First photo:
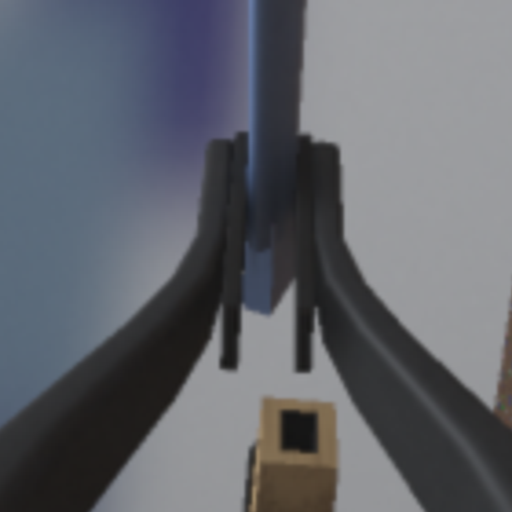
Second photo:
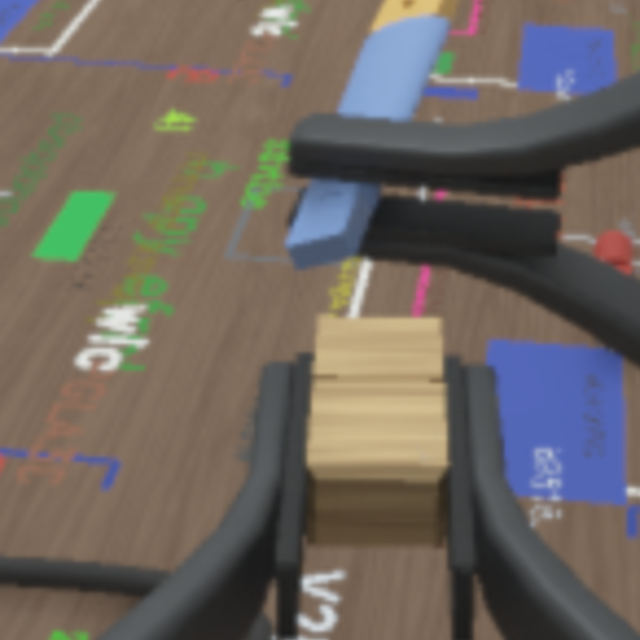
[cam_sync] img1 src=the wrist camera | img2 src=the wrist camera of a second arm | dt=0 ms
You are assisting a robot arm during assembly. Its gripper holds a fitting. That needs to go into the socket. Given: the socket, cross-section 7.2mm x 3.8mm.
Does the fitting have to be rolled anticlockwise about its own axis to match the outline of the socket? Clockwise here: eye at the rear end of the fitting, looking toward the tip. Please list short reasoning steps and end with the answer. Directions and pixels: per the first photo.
Across its tip, its midline runs from [255, 291] to [282, 299]
Matched to the socket, that would run from [254, 295] to [283, 296]
So it's rolled about 22° clockwise
So: yes
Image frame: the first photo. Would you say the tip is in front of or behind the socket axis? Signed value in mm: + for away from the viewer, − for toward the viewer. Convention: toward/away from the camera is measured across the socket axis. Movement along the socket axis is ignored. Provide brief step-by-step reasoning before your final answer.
The first photo: tip at [268, 295], socket at [298, 430]
The second photo: tip at [319, 252], socket at [378, 354]
Let g be the gap along the axis, d the offset away from the first photo's camera, and s the offset to the right in the first photo
s ≈ -4.7 mm
In the first photo it looks 13.4 mm out along the axis: 0.84 g + 0.55 d + 0.01 s = 13.4
In the second photo it looks -6.3 mm across the axis (right is positive): -1.0 d + 0.05 s = -6.3
Solving: g = 12.0 mm, d = 6.1 mm
So: 6.1
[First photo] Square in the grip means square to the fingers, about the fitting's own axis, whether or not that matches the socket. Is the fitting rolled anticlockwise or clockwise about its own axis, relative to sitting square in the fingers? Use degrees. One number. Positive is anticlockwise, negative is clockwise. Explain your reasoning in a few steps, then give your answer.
Across its tip, its midline runs from [255, 291] to [282, 299]
Square in the fingers, that would run from [254, 295] to [283, 296]
So it's rolled about 22° clockwise
So: -22
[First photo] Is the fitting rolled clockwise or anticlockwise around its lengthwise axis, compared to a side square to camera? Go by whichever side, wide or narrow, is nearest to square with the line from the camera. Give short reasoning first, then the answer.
Across its tip, its midline runs from [255, 291] to [282, 299]
Square to the camera, that would run from [254, 295] to [283, 296]
So it's rolled about 22° clockwise
So: clockwise
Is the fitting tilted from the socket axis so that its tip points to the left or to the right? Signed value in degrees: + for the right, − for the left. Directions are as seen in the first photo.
3
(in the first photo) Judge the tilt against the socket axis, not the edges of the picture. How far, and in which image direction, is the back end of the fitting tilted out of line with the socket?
3° to the left
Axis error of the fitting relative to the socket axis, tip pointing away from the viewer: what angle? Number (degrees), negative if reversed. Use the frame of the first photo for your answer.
10
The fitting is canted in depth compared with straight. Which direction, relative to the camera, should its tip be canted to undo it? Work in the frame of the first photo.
Toward the camera
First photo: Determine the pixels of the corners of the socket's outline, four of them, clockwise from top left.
[281, 410], [315, 412], [317, 452], [281, 449]
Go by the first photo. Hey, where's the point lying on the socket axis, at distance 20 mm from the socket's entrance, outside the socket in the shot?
[316, 260]
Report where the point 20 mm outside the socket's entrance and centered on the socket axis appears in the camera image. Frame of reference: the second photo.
[380, 253]
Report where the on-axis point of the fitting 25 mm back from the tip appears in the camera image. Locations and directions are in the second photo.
[365, 139]
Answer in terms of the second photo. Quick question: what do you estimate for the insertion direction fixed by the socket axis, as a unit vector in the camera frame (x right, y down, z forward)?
[0.01, 0.33, -0.95]
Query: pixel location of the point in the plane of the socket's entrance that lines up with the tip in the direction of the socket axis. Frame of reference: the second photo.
[313, 314]
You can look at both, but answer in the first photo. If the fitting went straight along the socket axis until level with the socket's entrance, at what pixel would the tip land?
[259, 394]
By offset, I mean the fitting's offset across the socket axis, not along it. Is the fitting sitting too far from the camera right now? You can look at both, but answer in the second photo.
No
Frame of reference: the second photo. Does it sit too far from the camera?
No.
